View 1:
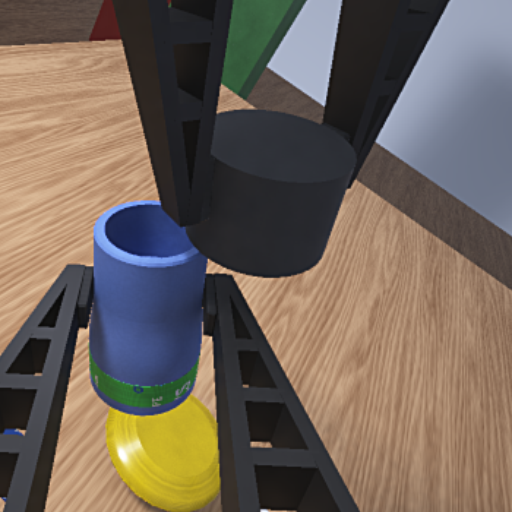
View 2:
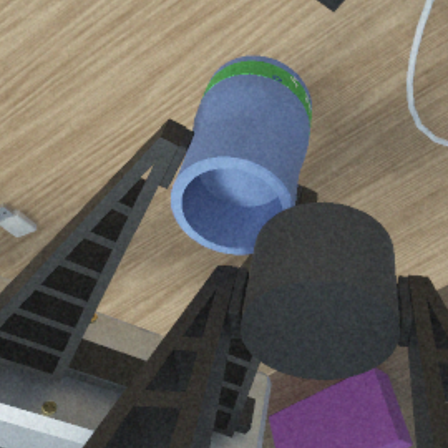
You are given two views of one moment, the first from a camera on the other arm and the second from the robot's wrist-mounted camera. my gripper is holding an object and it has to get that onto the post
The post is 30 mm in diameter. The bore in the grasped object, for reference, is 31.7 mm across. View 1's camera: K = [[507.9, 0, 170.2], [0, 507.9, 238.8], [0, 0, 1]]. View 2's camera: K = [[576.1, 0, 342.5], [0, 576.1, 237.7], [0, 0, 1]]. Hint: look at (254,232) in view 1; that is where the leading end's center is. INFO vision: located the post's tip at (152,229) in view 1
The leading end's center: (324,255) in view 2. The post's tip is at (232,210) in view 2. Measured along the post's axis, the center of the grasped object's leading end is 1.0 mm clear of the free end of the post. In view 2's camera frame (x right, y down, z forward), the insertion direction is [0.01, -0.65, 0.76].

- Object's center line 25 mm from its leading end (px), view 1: (275,143)
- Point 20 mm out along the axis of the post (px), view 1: (157,157)
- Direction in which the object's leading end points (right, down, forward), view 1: [-0.10, 0.79, 0.60]
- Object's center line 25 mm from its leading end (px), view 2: (320,333)
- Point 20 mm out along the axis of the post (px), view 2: (217,266)
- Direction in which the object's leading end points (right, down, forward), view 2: [0.01, -0.68, 0.73]
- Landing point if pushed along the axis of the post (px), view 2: (324,252)
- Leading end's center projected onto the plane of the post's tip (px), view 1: (253,235)
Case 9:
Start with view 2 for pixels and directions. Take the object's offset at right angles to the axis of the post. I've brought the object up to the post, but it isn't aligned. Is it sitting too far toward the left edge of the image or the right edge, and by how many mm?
The right edge, 24.3 mm
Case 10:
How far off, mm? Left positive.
-24.3 mm
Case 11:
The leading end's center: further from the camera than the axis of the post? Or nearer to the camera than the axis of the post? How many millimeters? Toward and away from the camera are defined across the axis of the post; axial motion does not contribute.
Further, 9.2 mm
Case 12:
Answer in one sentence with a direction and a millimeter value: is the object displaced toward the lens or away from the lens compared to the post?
It is displaced 9.2 mm away from the lens.
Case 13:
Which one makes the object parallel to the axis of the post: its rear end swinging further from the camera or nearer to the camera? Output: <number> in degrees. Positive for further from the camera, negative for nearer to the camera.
-3
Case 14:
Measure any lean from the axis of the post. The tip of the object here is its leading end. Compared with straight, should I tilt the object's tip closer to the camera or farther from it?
Farther from the camera.
